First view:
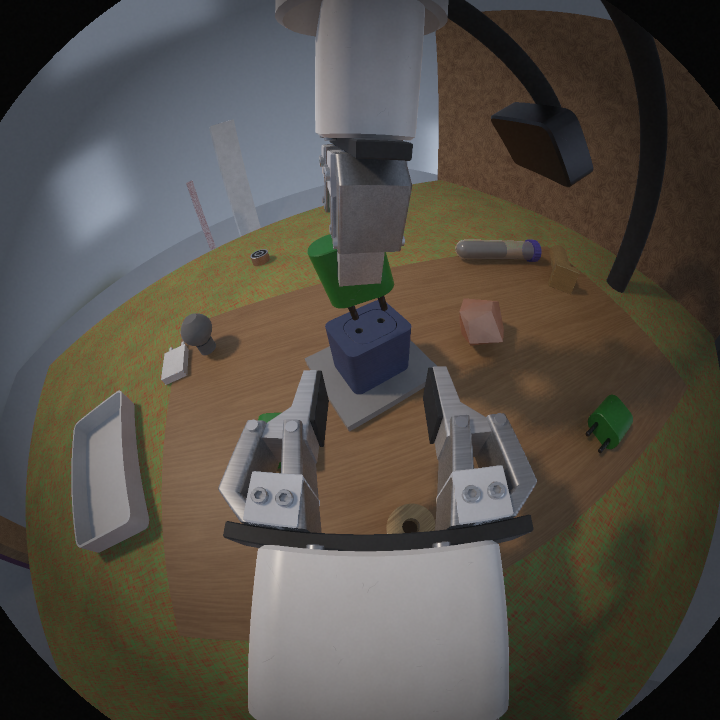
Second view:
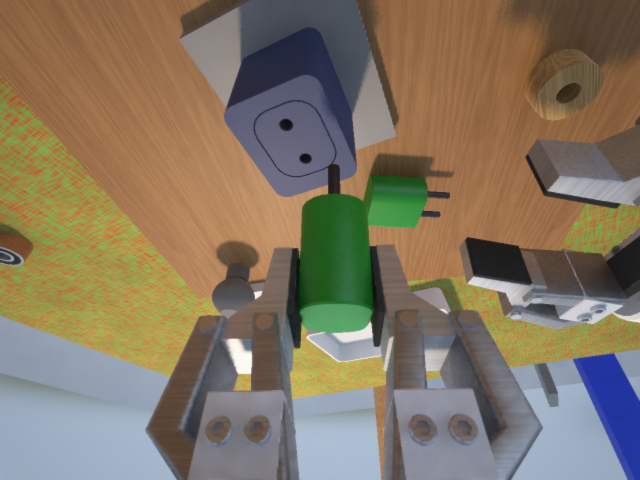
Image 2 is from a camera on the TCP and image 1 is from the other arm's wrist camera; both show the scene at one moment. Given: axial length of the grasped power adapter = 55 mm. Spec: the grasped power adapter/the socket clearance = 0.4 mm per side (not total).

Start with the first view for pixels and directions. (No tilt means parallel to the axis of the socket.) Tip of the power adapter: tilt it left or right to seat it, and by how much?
Left by 12°

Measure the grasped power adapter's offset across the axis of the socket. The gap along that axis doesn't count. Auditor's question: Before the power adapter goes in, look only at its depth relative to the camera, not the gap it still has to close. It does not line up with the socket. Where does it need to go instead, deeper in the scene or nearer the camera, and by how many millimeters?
Deeper in the scene, 16.1 mm

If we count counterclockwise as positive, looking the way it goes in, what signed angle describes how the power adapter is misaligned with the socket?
-22°

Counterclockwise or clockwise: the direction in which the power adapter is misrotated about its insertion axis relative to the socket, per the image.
clockwise
